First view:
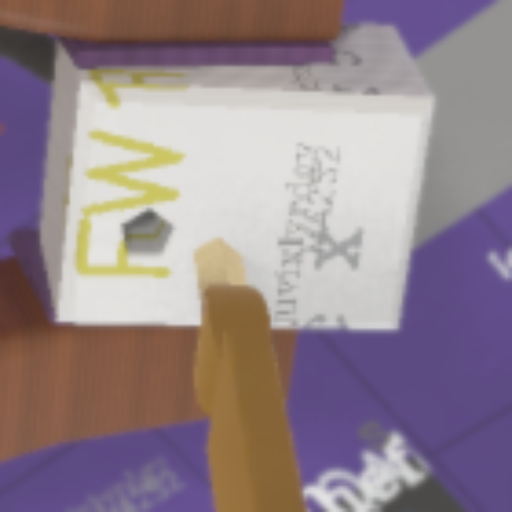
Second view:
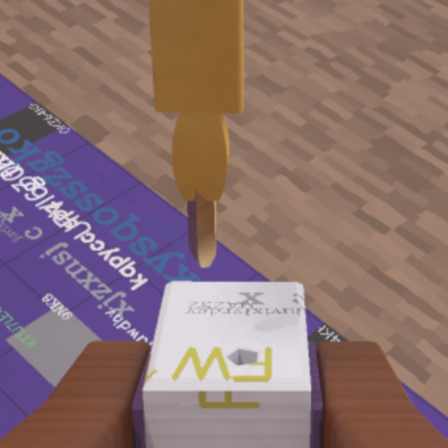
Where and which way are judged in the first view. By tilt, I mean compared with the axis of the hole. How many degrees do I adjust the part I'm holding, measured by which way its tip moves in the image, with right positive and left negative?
-4°
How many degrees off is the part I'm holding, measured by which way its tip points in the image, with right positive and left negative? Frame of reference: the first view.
4°
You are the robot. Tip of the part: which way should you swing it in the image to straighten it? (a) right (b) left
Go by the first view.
b
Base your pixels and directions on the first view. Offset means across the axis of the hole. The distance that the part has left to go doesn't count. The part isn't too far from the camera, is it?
No, it isn't.
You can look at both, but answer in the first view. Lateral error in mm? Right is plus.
4.5 mm
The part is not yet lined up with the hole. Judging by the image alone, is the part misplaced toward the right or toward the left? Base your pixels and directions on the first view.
Toward the right
